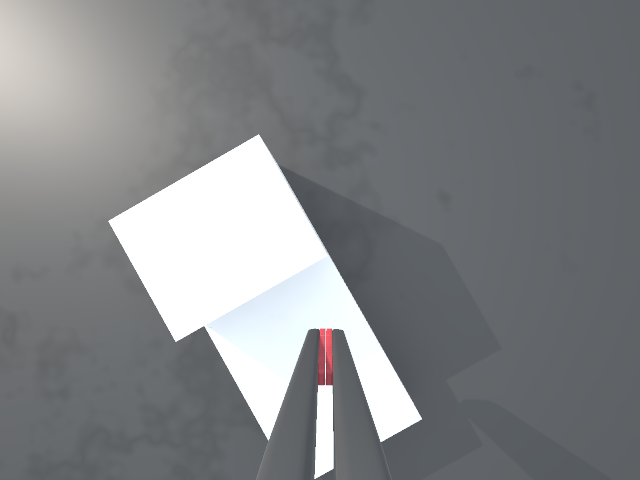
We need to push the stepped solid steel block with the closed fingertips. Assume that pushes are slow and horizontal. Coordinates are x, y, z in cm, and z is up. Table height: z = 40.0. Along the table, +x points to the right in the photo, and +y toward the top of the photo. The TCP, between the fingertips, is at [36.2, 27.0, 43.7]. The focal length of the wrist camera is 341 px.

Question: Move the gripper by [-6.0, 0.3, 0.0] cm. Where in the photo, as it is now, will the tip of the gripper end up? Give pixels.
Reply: [151, 323]

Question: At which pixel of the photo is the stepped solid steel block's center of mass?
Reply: [268, 292]

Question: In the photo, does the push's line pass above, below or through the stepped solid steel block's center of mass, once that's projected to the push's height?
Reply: Below it

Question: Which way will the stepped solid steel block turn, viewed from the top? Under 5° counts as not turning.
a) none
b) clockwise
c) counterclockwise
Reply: b
